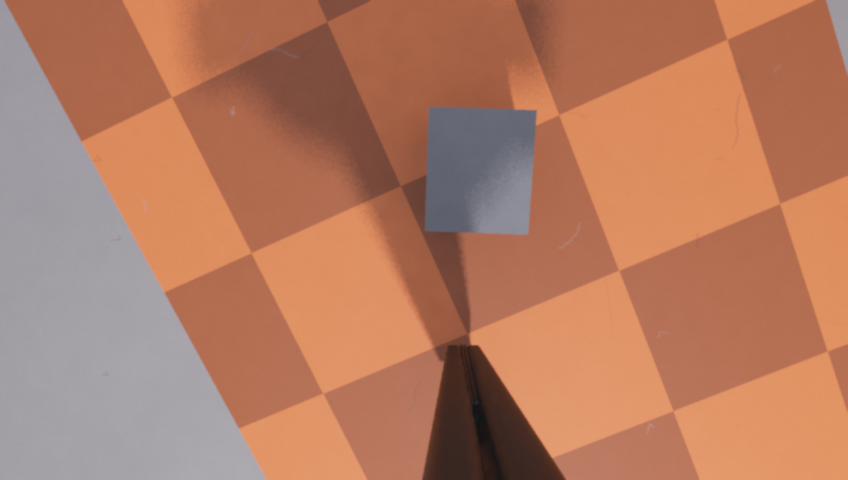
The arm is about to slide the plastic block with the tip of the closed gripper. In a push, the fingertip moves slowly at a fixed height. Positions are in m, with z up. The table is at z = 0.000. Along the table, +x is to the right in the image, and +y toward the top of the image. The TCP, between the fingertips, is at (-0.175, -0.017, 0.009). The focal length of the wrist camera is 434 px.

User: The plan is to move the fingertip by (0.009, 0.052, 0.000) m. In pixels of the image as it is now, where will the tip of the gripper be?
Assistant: (496, 211)

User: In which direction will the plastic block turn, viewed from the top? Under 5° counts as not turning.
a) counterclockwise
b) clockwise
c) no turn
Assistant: a

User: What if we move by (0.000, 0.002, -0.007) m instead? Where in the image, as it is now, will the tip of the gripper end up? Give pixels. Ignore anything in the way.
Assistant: (461, 356)

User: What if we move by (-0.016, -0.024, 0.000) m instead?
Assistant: (413, 438)

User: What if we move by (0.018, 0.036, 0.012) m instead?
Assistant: (531, 269)

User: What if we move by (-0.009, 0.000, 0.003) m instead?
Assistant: (435, 374)
